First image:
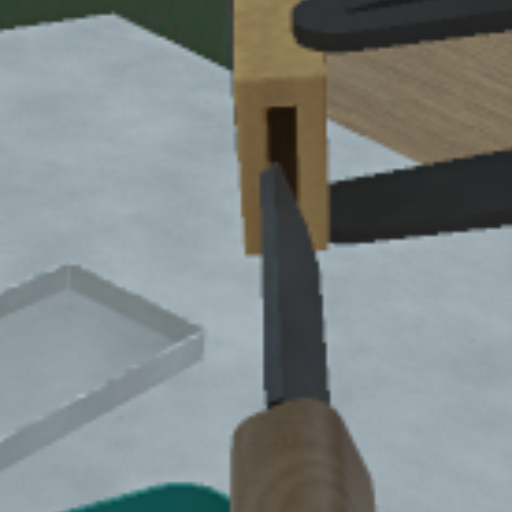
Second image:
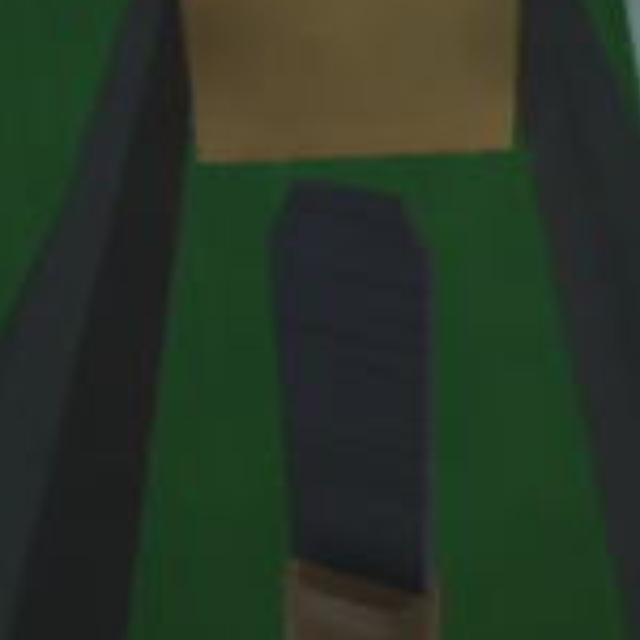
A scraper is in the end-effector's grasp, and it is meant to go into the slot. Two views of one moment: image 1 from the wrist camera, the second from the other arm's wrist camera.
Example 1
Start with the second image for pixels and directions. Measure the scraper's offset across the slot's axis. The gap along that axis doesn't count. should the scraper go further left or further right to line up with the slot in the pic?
further right
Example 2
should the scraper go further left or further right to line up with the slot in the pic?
further right
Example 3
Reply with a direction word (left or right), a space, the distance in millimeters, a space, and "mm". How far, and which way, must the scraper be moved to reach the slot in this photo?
right 0.8 mm
